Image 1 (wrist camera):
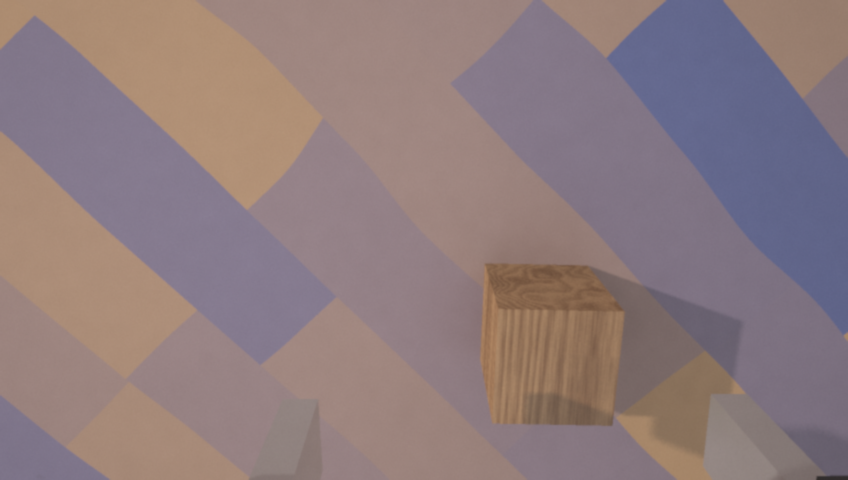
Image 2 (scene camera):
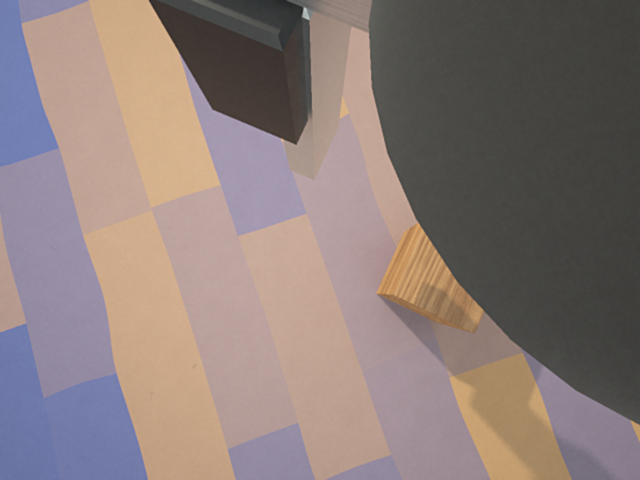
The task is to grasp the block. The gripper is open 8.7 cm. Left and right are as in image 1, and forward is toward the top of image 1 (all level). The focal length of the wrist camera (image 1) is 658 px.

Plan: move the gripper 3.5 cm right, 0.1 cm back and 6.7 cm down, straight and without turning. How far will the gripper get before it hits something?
All the way

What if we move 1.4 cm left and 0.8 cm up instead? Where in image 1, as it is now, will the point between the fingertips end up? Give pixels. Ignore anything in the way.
(454, 448)

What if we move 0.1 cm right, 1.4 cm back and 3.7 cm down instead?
(496, 403)

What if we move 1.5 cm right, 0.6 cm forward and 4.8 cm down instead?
(541, 324)
